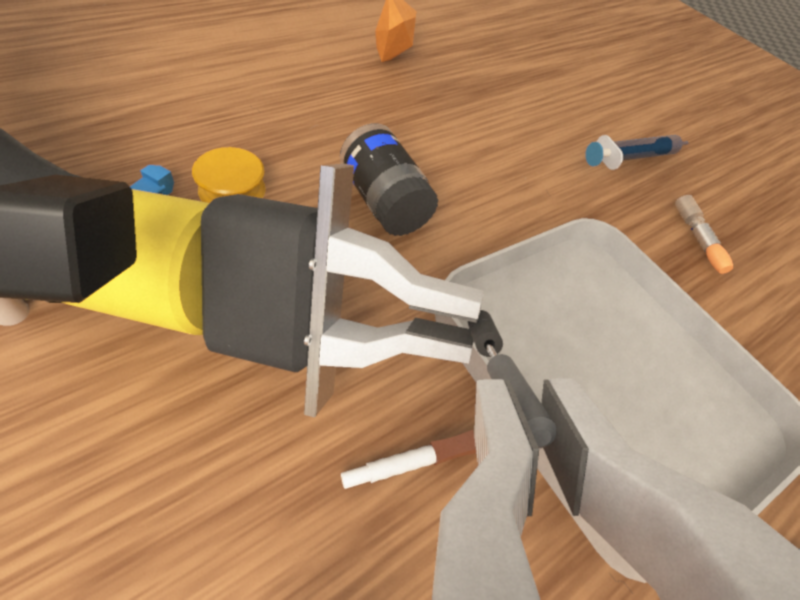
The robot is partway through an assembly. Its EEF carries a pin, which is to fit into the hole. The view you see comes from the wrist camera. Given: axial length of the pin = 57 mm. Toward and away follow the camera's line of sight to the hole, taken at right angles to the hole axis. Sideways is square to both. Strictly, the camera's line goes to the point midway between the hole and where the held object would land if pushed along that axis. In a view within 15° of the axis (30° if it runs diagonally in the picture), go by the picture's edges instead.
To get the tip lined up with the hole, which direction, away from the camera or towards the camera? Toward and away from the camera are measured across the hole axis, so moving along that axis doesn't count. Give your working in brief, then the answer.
Tip at (487, 345), hole at (489, 344)
Gap along the axis ≈ 16.1 mm
Pushed straight in, it lands at (480, 326)
Its miss has a component of 20.0 px towards the camera
Scale that way ≈ 2.38 px/mm
Offset = 20.0 / 2.38 = 8.4 mm
=> away
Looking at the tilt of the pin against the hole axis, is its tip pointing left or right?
left
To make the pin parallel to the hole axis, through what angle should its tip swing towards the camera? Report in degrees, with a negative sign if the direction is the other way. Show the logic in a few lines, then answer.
If it were straight, the pin would be seen about 27° from end-on
It's seen about 25° from end-on
Its rear end leans 27 - 25 = 2° towards the camera, so its tip points away from the camera
=> 2
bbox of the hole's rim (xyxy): [483, 339, 495, 349]
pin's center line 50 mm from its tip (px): (532, 421)
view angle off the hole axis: 27 degrees
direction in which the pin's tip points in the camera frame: [-0.04, -0.29, 0.96]
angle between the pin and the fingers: 4 degrees
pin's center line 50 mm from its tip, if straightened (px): (523, 431)
